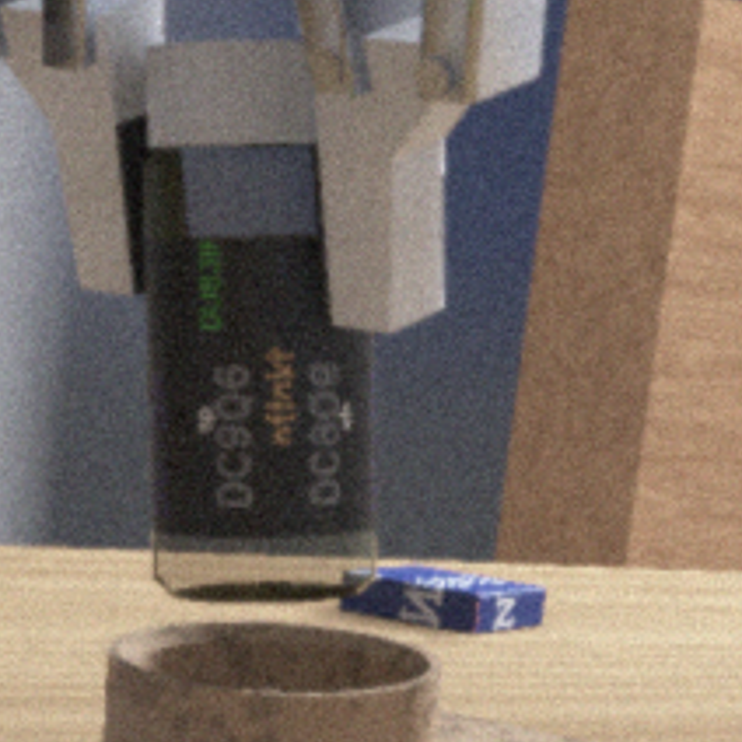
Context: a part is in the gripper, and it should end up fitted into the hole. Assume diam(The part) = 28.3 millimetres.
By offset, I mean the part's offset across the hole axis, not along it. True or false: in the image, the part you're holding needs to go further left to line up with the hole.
False

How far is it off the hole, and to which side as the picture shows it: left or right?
2 mm to the left

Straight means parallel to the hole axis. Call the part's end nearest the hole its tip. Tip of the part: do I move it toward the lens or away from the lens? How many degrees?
Away from the lens, 4.8°

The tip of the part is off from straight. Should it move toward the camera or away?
away

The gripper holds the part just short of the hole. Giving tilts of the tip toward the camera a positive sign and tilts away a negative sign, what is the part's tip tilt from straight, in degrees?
+4.8°

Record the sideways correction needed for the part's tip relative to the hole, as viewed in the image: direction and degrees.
Left, 3.8°

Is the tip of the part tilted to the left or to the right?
The tip is tilted to the right.

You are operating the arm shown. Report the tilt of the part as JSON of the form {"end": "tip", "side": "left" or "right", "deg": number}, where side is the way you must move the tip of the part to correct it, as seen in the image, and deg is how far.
{"end": "tip", "side": "left", "deg": 3.8}
